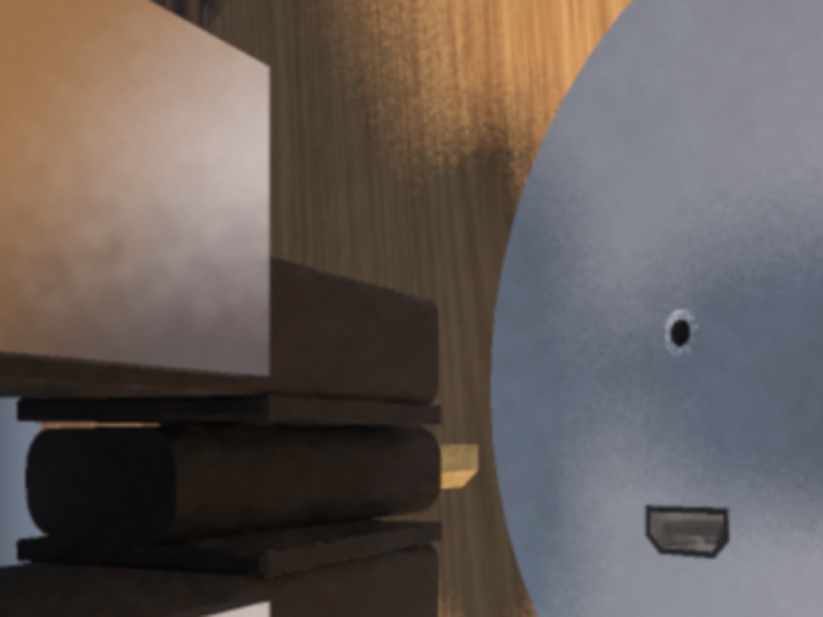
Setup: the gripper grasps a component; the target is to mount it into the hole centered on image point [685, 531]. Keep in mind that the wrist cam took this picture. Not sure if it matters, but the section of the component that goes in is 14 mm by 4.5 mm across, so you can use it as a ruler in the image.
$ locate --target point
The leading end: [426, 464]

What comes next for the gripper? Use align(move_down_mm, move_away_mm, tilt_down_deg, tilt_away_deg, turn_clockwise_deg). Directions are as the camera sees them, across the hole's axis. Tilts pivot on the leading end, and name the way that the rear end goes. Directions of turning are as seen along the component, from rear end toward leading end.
align(9.9, 6.4, -2, 22, -2)
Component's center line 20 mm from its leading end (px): [290, 472]
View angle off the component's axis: 38.3°
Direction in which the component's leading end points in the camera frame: [0.51, -0.01, 0.86]
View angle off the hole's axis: 45.3°
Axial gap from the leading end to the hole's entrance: 45.0 mm
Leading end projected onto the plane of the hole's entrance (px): [713, 458]
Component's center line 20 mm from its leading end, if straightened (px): [245, 468]
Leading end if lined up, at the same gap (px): [402, 555]
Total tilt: 22.0°
